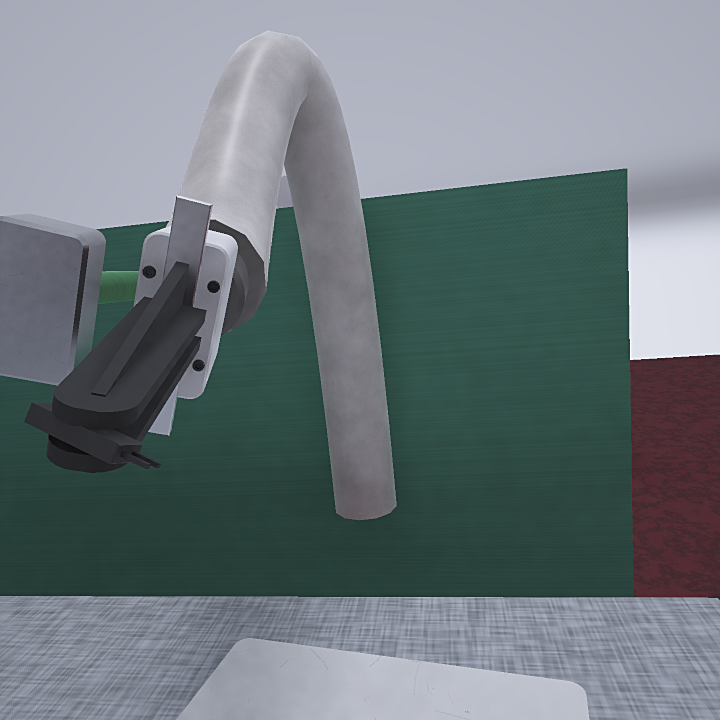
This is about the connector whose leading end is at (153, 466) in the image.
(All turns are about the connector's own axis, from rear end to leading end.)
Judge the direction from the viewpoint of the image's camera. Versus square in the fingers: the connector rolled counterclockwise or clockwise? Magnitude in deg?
Clockwise, 17.9°

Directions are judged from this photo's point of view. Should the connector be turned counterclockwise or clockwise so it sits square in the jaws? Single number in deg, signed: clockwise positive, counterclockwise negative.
-17.9
